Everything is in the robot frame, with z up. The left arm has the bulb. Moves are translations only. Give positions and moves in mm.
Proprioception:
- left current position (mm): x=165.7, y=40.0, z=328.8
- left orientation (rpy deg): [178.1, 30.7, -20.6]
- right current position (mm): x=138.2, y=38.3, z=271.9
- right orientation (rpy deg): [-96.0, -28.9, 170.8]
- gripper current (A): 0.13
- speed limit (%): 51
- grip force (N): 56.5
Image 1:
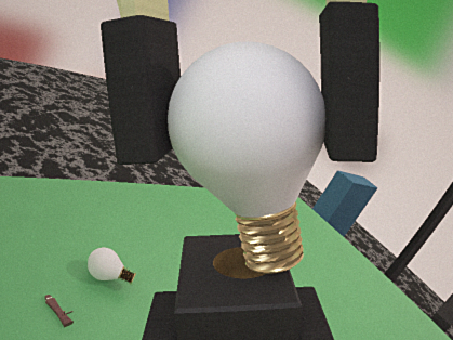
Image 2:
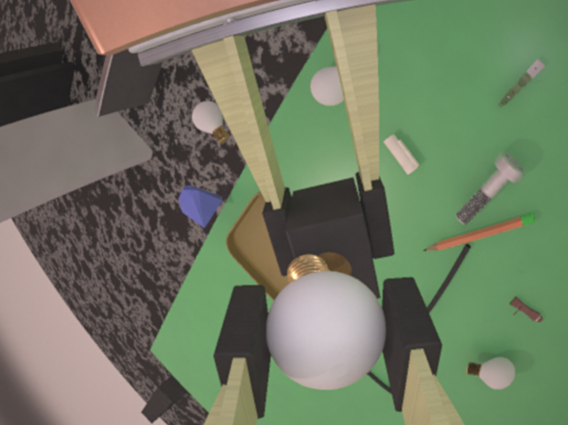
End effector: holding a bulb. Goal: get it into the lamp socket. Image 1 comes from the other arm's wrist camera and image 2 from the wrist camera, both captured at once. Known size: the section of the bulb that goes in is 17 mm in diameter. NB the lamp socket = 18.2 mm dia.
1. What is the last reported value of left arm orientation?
[178.1, 30.7, -20.6]

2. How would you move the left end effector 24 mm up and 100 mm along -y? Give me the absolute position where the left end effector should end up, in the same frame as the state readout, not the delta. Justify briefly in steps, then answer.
Now at x=165.7, y=40.0, z=328.8
Move by x=0.0, y=-100.0, z=24.0
x: 165.7 + 0.0 = 165.7
y: 40.0 - 100.0 = -60.0
z: 328.8 + 24.0 = 352.8
=> x=165.7, y=-60.0, z=352.8
